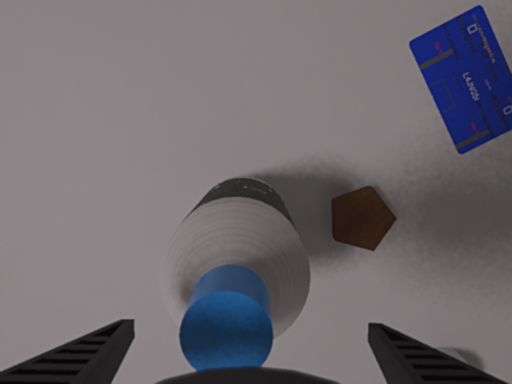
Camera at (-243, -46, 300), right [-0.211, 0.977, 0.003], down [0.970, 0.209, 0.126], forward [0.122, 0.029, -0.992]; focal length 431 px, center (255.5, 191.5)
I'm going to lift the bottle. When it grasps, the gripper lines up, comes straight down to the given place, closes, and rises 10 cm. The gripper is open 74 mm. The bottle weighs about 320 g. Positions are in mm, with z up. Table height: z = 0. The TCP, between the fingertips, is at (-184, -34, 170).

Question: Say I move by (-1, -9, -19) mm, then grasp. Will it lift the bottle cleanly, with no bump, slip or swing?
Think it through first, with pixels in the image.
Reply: Open fingertips: (124, 297) and (329, 300)
Their height above the table: 151 mm
Way in: clear.
The fingers overlap it by 28 mm from their tips.
Width at the pads: 28 mm
Once gripped, the pads press on it head-on.
Weight: about 320 g
Center of mass: (239, 246), 1 mm horizontally from the middle of where it's gripped
The pads can hold that.
Answer: Yes.

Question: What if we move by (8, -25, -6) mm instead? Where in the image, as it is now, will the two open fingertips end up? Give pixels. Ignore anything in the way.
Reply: (61, 329) and (285, 332)

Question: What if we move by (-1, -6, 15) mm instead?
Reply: (101, 343) and (362, 347)
